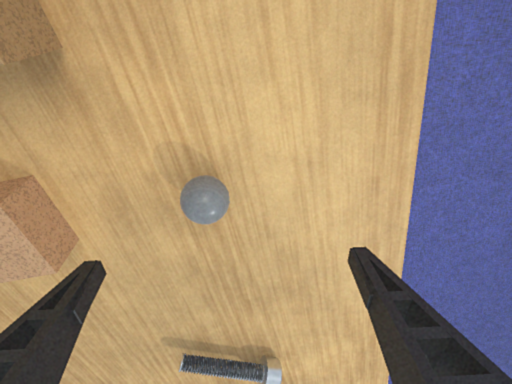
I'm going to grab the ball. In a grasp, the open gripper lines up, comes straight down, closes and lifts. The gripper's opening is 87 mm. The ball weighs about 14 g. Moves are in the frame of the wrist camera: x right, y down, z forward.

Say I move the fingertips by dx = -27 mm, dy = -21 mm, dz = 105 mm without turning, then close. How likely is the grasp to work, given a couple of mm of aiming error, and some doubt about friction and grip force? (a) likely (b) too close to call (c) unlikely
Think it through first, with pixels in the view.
Open fingertips: [141, 200] and [263, 194]
Their height above the table: 21 mm
Way in: clear.
The fingers overlap it by 14 mm from their tips.
Width at the pads: 33 mm
Once gripped, the pads press on it about 10° from head-on.
Weight: about 14 g
Center of mass: [205, 199], 5 mm horizontally from the middle of where it's gripped
The pads can hold that.
Answer: a
